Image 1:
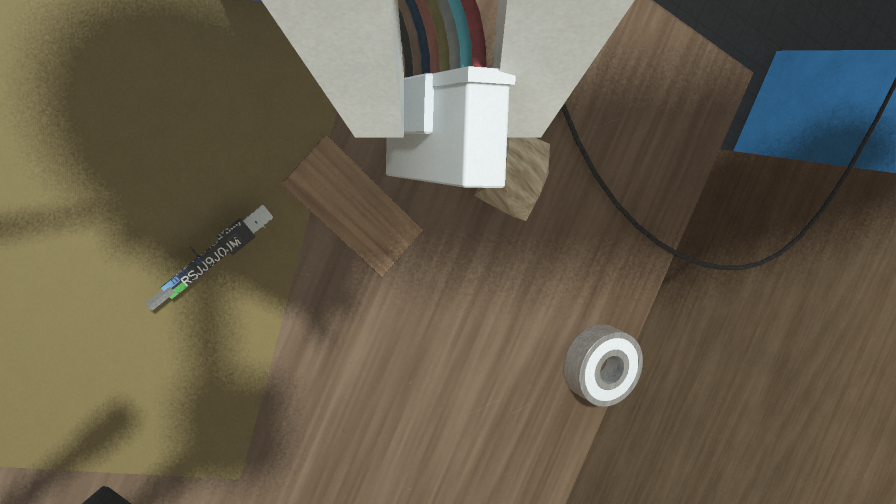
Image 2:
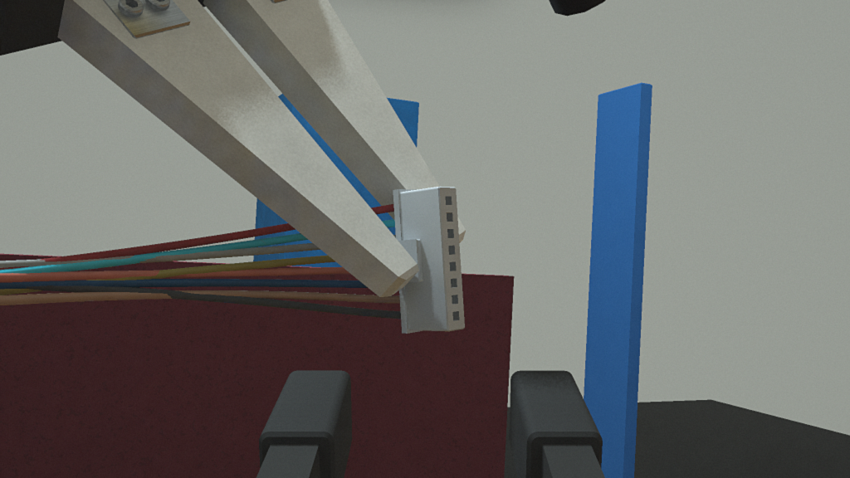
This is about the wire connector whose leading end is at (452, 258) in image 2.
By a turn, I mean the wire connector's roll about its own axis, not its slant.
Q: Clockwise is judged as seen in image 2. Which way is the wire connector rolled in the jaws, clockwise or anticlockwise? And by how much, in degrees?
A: clockwise, 22 degrees
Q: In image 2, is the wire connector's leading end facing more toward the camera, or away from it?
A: toward
